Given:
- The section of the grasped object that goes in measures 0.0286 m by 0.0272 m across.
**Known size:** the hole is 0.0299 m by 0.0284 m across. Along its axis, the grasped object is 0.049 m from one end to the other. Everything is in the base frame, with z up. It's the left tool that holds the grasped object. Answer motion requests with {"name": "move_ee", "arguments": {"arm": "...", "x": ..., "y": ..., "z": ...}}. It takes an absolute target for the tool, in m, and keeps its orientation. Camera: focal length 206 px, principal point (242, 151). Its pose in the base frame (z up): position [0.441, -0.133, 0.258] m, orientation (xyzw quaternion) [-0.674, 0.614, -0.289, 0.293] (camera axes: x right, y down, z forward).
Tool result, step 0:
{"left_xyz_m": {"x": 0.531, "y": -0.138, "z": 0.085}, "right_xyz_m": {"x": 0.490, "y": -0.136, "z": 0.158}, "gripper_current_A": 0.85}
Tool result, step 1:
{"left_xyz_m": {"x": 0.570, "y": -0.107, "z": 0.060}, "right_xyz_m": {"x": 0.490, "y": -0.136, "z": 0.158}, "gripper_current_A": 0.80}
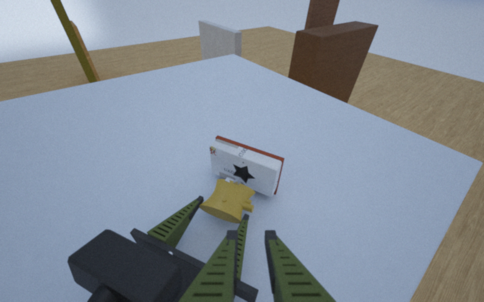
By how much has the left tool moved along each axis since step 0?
{"x": 0.039, "y": 0.031, "z": -0.025}
